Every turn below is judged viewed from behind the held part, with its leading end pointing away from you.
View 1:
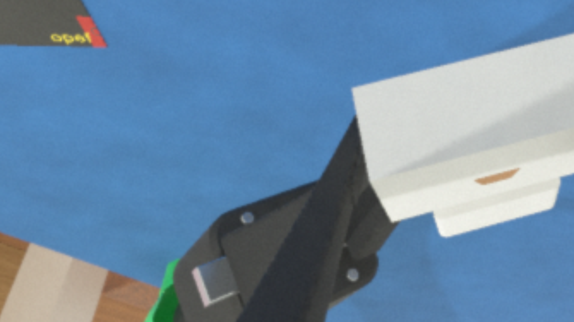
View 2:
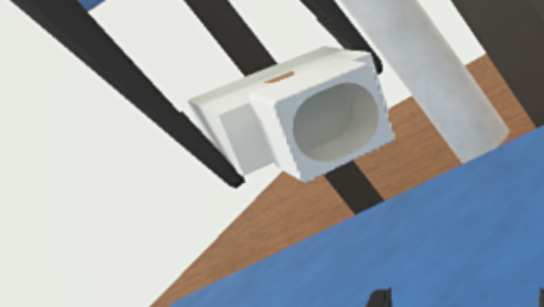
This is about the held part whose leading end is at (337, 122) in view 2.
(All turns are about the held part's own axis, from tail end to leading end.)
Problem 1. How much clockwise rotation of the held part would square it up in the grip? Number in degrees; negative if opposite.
15
